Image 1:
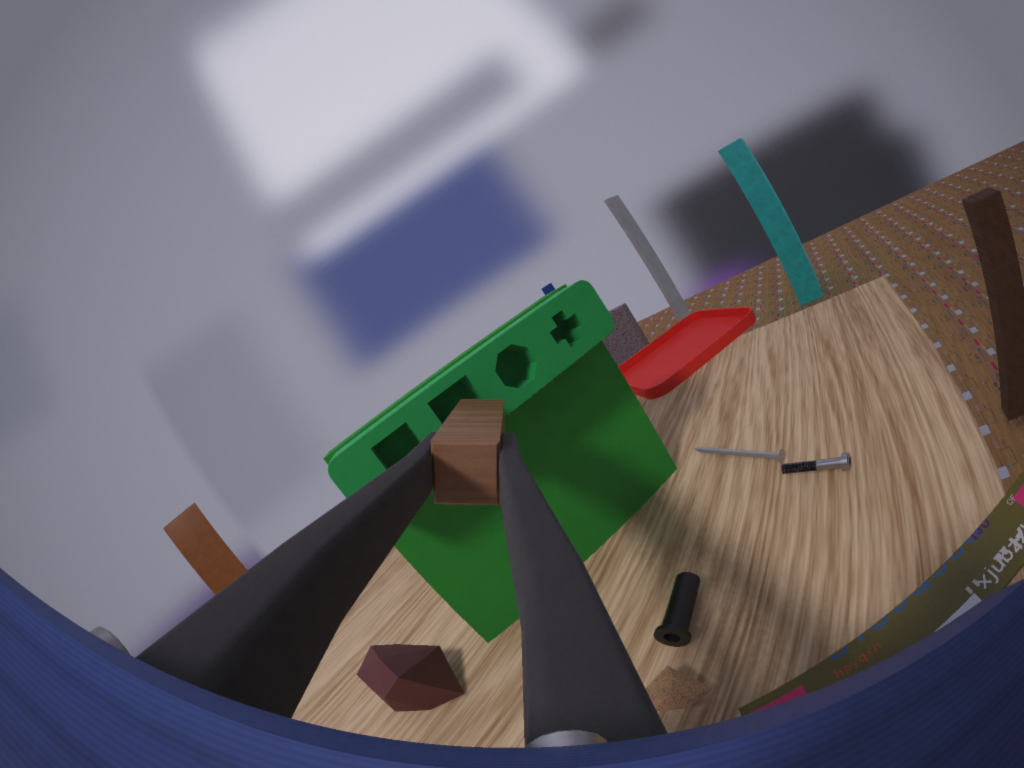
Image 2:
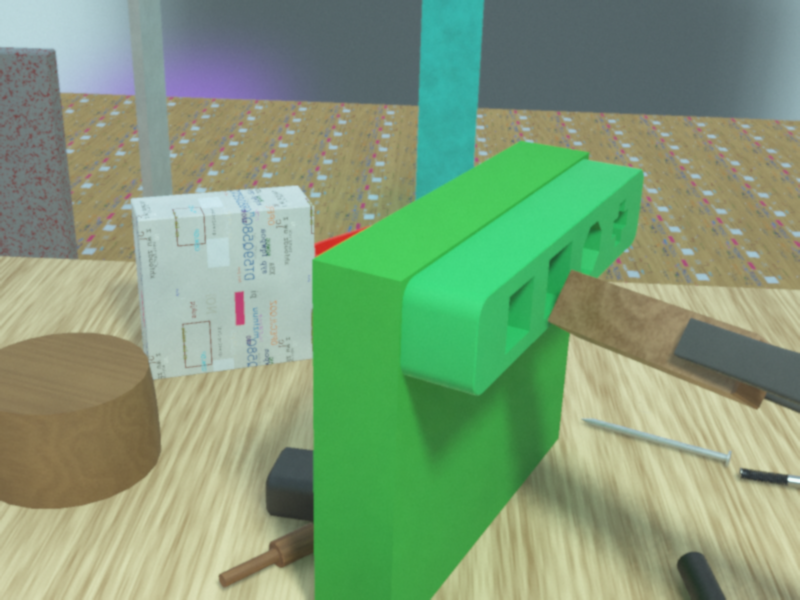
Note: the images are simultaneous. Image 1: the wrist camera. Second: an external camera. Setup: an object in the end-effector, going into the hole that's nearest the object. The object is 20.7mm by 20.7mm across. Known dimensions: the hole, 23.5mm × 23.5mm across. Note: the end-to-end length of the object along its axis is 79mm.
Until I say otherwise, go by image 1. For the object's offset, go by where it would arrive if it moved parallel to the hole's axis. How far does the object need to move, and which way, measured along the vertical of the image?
5 mm toward the top

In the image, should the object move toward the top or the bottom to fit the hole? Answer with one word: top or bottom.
top

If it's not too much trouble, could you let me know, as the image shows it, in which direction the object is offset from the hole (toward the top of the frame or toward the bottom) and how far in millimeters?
Toward the bottom of the frame, 5 mm

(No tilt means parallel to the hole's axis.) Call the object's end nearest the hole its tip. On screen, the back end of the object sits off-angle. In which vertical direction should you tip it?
Up

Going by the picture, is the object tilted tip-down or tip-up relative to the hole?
tip-up

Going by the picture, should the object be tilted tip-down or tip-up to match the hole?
tip-down

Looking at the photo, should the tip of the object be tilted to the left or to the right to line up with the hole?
To the left.

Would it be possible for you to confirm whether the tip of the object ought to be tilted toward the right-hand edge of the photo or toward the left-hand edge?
It ought to be tilted toward the left-hand edge.

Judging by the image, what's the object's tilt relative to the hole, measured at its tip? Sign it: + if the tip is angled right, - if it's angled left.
19.2°

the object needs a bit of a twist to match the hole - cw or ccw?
ccw

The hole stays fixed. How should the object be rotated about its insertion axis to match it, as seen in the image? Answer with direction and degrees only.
counterclockwise 34.7 degrees

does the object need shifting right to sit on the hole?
no

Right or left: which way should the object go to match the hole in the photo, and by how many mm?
Left, 10 mm

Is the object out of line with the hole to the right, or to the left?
right
